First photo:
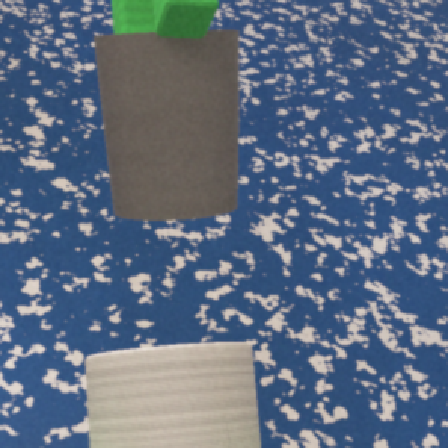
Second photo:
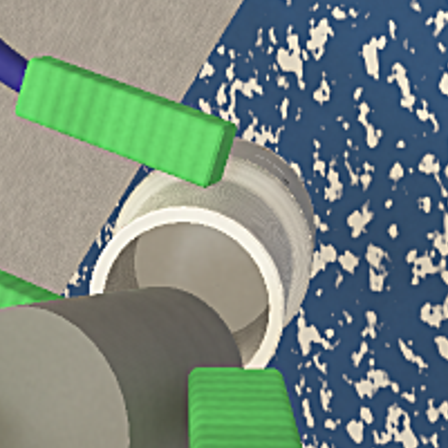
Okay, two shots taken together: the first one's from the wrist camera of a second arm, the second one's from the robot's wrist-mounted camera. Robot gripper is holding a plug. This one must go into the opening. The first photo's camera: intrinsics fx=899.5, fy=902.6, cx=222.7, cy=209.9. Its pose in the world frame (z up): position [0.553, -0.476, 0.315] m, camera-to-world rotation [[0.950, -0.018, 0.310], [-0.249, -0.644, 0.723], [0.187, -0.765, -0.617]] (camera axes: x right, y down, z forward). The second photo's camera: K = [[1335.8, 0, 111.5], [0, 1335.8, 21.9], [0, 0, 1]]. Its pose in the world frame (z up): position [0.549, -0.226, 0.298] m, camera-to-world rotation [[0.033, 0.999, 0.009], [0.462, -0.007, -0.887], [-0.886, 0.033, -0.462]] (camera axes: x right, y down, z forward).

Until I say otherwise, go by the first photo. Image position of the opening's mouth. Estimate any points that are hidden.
(168, 350)

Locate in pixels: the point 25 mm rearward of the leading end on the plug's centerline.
(168, 58)

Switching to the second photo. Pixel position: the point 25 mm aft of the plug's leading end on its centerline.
(49, 417)

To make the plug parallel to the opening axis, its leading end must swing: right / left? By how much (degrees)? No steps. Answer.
Left, 21°

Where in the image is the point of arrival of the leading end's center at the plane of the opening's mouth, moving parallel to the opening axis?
(187, 327)

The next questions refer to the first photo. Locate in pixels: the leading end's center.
(175, 209)

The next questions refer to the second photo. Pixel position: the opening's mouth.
(185, 305)

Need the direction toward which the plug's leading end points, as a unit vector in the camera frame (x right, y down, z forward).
[0.51, 0.05, 0.86]

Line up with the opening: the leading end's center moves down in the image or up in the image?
Up

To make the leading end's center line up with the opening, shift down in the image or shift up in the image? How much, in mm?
Up, 3.0 mm

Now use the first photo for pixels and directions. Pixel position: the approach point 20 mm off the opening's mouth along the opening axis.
(160, 229)

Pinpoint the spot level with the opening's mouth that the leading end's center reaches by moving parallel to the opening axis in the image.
(186, 349)

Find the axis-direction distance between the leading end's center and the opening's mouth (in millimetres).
23.3 mm

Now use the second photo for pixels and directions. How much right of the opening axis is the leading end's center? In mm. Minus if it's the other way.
+0.3

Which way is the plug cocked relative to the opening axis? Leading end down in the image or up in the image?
Down

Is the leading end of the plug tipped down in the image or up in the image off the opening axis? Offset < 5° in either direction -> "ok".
ok

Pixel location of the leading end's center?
(165, 374)

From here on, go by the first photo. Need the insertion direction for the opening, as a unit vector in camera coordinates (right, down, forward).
[0.09, 0.98, -0.20]
